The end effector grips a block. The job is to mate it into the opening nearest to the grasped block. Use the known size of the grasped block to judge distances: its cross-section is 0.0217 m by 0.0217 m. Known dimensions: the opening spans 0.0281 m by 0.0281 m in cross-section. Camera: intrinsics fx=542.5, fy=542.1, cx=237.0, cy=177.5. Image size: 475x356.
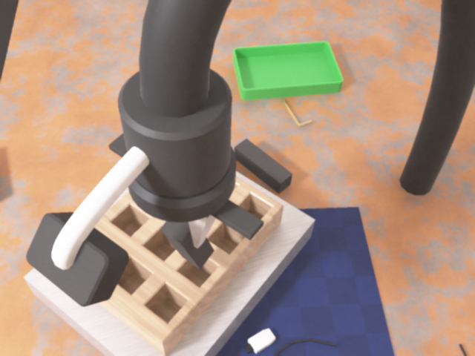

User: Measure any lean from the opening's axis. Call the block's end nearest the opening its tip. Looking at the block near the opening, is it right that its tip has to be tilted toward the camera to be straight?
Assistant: Yes
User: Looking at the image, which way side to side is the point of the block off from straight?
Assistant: Right
